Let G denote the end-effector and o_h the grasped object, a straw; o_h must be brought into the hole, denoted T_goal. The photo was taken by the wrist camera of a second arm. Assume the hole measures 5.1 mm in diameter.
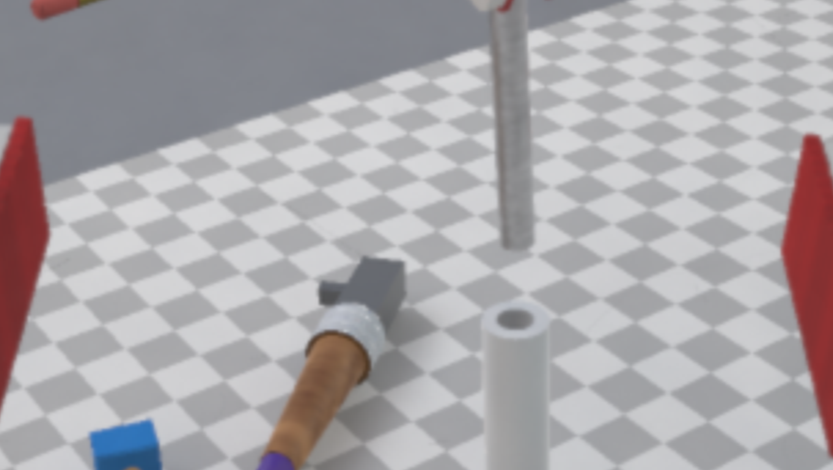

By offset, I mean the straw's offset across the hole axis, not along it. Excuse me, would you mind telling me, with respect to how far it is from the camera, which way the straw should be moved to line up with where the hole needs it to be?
Farther from the camera

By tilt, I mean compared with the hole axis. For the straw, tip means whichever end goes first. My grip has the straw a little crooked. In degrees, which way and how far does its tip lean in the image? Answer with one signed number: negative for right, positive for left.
-2°

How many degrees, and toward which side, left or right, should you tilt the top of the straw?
2 degrees, right

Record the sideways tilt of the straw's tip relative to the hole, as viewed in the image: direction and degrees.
Right, 2°
